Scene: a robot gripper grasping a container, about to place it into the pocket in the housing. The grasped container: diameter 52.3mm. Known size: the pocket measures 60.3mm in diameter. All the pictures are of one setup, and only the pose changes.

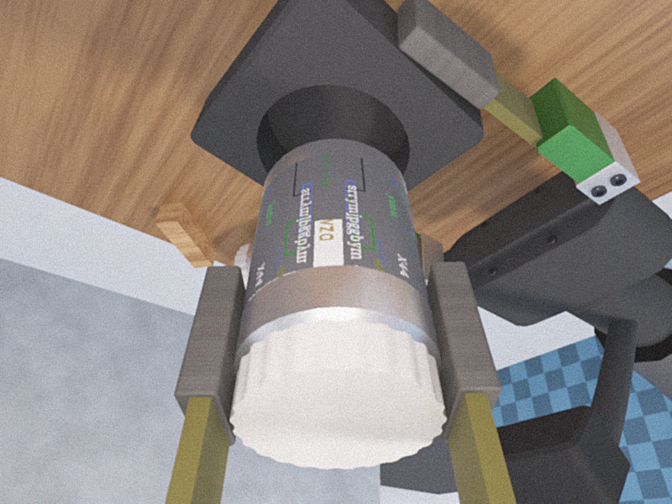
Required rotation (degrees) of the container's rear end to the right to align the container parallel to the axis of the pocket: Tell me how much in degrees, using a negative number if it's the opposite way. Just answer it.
-5.3

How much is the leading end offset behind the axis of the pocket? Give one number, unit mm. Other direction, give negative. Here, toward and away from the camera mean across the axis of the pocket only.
+1.3
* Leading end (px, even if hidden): (334, 199)
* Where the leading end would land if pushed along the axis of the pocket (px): (340, 157)

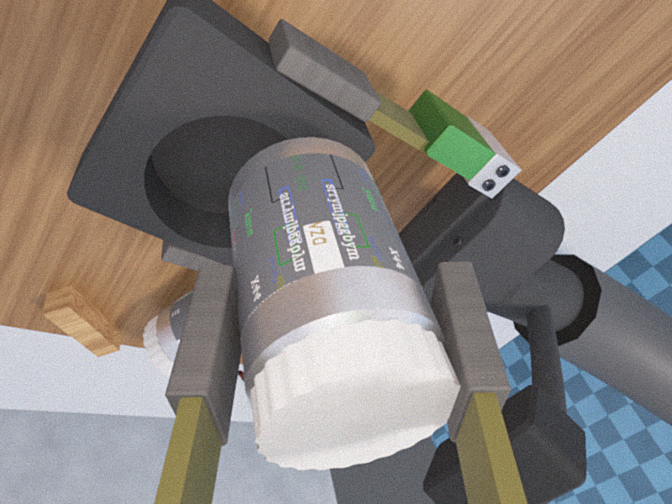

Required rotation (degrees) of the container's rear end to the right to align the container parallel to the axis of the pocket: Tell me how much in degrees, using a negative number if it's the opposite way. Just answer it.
-2.3

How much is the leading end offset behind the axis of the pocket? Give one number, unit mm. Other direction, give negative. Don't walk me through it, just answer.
-2.6
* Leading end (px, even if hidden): (301, 197)
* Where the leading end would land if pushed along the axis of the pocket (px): (297, 177)

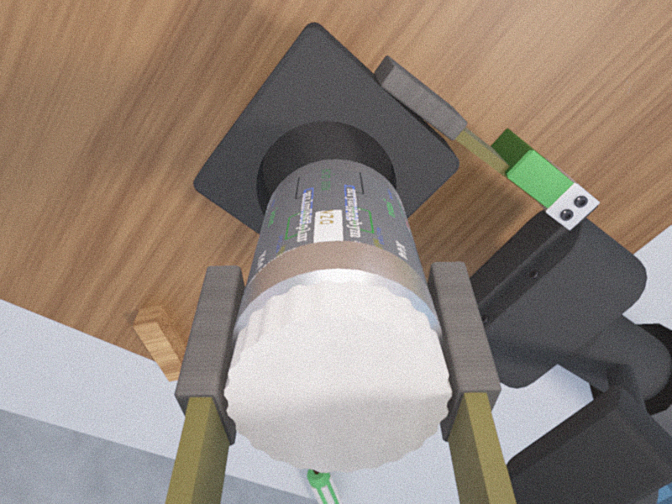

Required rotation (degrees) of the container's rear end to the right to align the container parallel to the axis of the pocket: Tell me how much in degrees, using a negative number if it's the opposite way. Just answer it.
0.0

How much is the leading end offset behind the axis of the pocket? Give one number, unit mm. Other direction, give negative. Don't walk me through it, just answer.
+1.0
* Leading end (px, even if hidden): (335, 223)
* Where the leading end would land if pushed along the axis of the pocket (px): (334, 193)
